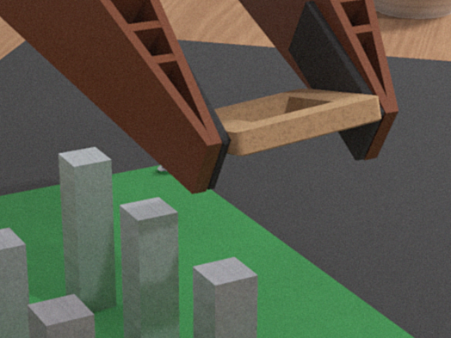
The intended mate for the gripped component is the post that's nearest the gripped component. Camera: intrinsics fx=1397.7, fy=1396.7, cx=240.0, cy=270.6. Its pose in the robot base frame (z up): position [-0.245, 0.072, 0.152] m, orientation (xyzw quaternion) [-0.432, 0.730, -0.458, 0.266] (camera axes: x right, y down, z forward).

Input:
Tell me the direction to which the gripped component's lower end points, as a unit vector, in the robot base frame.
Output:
[-0.24, -0.06, -0.97]
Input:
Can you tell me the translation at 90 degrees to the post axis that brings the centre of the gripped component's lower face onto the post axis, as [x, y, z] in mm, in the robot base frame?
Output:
[0.2, 10.0, 0.0]
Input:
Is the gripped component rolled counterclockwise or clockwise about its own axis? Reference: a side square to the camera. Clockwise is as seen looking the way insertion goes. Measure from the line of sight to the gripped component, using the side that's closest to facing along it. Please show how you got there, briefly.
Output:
Across its lower end, its midline runs from (204, 149) to (342, 114)
Square to the camera, that would run from (196, 144) to (353, 118)
So it's rolled about 27° counterclockwise
=> counterclockwise
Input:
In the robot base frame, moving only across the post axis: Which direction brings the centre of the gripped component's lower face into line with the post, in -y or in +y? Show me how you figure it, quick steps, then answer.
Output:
Move right ≈ -8.8 mm, along [-0.49, -0.87, 0.00]
Move away from the camera ≈ -4.8 mm, along [0.87, -0.49, 0.00]
y: -8.8 × -0.87 + -4.8 × -0.49 = 10.0 mm
=> +y
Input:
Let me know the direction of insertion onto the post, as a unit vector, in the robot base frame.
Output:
[0.00, 0.00, -1.00]
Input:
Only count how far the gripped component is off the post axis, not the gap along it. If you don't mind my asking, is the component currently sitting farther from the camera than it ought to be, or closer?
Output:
farther
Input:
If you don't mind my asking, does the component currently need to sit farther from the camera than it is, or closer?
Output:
closer
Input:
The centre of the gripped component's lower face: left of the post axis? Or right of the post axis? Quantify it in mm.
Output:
8.8 mm right
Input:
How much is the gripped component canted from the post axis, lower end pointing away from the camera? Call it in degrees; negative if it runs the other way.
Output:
-11
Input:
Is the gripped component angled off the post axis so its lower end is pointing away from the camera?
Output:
no
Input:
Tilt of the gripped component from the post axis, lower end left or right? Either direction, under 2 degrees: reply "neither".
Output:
right
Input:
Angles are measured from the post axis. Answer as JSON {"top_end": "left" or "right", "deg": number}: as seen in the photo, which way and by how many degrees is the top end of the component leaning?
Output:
{"top_end": "left", "deg": 10}
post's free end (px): (225, 270)
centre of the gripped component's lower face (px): (275, 131)
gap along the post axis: 25.5 mm
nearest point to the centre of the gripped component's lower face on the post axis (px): (225, 140)
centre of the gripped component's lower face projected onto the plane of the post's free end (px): (272, 260)
